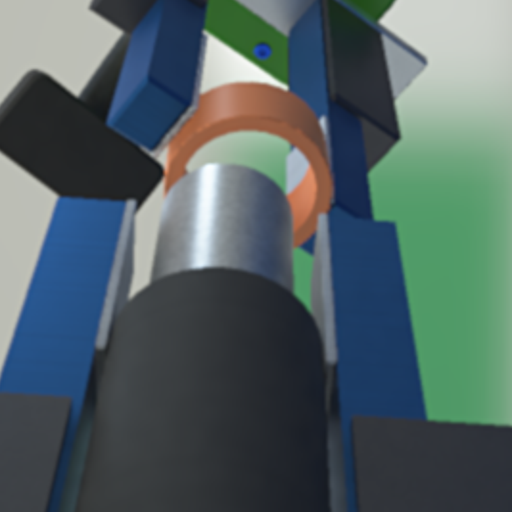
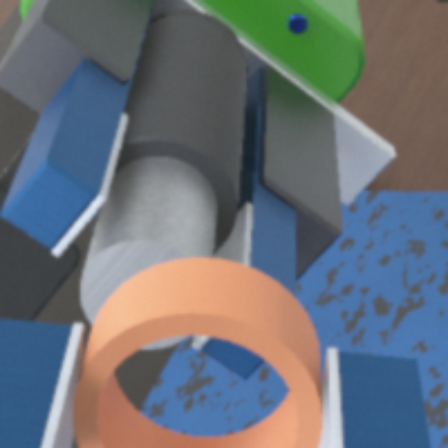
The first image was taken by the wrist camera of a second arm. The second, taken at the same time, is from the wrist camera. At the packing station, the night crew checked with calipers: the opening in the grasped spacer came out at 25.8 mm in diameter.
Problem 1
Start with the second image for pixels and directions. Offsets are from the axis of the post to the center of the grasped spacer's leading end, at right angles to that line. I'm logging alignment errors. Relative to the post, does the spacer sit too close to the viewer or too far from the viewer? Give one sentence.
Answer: It sits too close to the viewer.

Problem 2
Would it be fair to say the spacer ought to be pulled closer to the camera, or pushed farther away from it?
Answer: pushed

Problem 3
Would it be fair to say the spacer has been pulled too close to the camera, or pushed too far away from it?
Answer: pulled

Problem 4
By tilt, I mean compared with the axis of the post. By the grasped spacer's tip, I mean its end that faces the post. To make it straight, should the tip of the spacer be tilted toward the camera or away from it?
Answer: The tip should be tilted 3° toward the camera.

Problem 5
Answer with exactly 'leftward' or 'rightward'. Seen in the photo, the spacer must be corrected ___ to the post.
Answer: leftward
